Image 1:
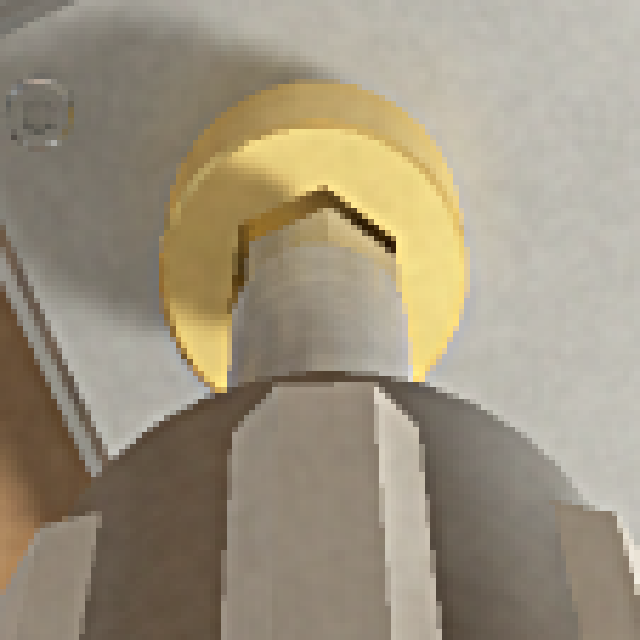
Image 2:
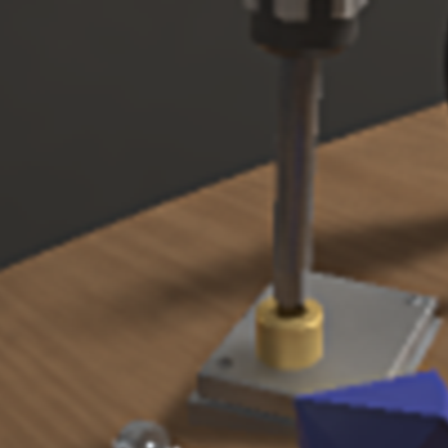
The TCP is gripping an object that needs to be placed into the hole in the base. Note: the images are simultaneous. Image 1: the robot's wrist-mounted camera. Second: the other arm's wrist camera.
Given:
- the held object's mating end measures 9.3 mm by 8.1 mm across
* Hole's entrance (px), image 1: x=312, y=277
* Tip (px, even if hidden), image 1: x=318, y=289
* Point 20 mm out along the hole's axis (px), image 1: x=313, y=363
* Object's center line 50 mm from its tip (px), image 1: x=323, y=543
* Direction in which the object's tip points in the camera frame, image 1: [0.07, -0.45, 0.89]
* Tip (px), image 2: x=290, y=299
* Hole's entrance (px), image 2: x=289, y=310
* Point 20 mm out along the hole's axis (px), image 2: x=291, y=239
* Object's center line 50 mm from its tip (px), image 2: x=298, y=110
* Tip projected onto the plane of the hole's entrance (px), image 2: x=290, y=309
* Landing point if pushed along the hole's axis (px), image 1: x=317, y=277
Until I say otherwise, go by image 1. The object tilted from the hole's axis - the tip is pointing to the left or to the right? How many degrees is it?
Left, 0.1°
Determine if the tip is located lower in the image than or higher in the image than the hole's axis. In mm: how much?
0 mm
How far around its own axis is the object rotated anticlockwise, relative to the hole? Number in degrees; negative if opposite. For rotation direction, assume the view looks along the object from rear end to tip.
0.0
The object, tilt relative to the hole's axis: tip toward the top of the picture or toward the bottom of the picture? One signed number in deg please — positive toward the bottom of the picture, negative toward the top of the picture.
0.2
